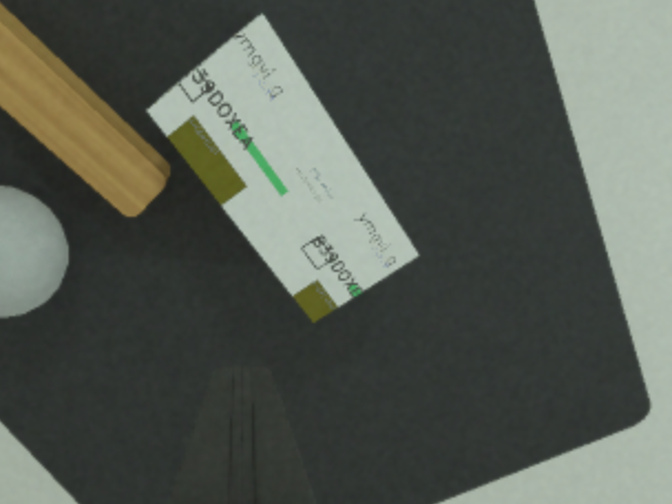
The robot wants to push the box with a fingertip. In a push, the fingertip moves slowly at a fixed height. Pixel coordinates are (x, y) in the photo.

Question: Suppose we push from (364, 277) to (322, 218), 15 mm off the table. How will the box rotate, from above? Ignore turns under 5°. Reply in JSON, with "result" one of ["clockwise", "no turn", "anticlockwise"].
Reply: {"result": "no turn"}
